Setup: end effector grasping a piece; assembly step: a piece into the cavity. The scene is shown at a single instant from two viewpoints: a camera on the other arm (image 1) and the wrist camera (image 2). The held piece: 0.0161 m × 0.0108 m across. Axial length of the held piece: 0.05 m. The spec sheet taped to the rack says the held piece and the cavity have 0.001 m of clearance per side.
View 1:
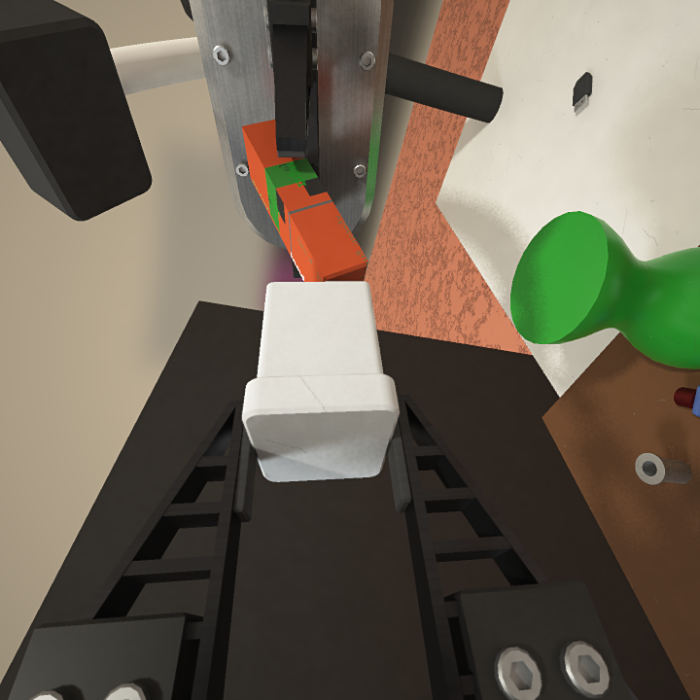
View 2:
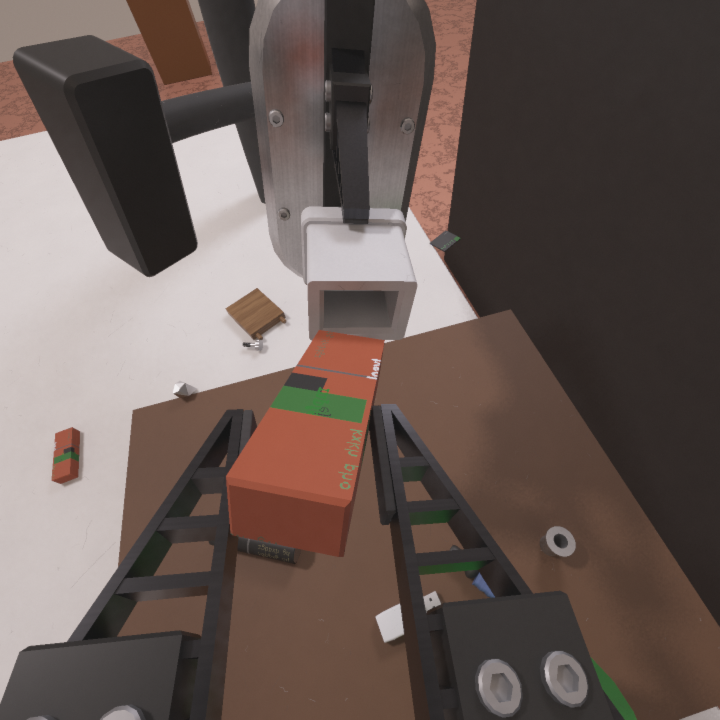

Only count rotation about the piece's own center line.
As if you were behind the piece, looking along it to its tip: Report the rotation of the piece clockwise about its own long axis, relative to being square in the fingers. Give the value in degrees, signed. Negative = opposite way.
4
